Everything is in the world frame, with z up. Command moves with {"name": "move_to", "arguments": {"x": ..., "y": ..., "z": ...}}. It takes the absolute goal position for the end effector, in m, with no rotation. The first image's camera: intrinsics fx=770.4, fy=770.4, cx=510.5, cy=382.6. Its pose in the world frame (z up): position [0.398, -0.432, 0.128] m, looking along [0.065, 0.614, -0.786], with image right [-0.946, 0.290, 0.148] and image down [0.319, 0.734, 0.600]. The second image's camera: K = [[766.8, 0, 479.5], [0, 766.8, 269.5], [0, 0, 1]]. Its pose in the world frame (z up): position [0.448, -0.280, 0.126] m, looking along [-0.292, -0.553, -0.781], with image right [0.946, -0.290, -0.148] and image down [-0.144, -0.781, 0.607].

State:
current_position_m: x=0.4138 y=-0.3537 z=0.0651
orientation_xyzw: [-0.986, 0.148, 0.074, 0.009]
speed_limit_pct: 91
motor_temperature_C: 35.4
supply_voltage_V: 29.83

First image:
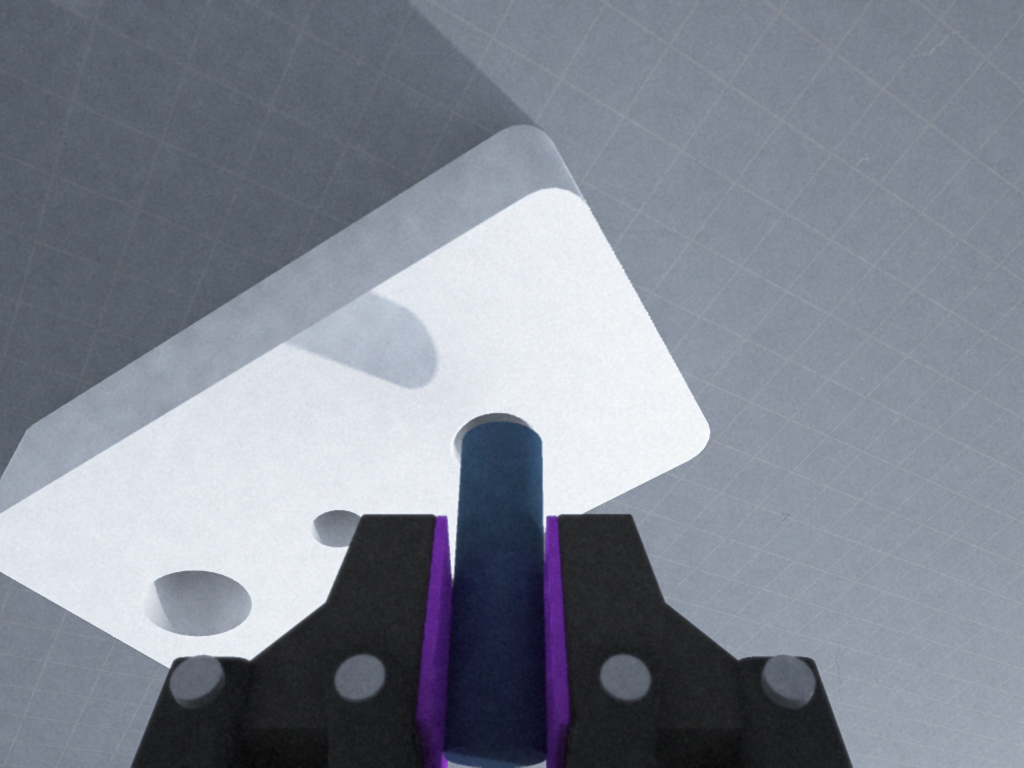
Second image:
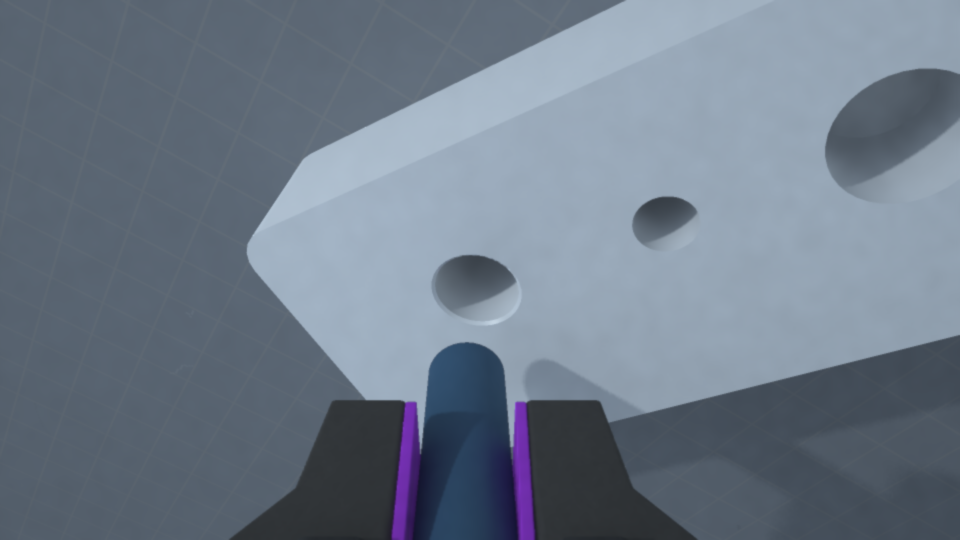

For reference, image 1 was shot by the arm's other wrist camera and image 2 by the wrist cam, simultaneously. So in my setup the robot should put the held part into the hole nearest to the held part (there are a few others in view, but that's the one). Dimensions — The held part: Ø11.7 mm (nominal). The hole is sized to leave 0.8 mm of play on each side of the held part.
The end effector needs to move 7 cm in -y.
{"name": "move_to", "arguments": {"x": 0.4138, "y": -0.4237, "z": 0.0651}}
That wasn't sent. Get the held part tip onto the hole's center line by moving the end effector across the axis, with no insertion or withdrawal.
{"name": "move_to", "arguments": {"x": 0.4165, "y": -0.3452, "z": 0.0651}}
